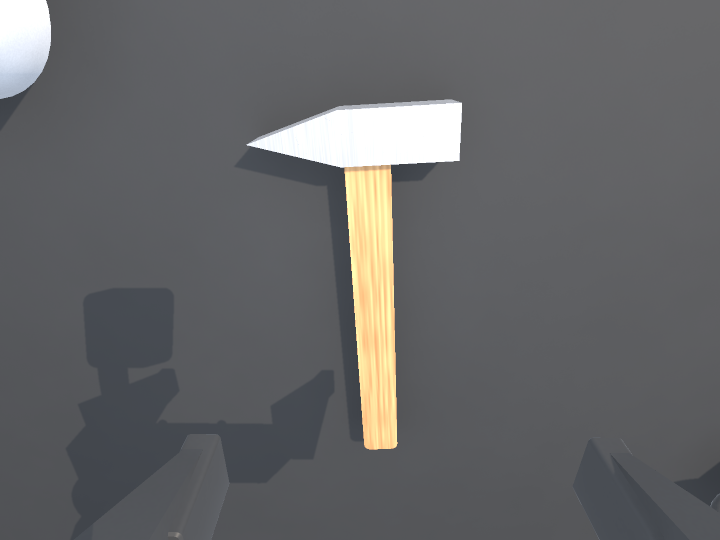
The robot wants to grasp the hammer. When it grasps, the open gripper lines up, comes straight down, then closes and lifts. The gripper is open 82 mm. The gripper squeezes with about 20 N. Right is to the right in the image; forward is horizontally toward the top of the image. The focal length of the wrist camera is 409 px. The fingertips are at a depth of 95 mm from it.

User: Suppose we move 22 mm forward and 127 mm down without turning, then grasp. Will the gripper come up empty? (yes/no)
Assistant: no
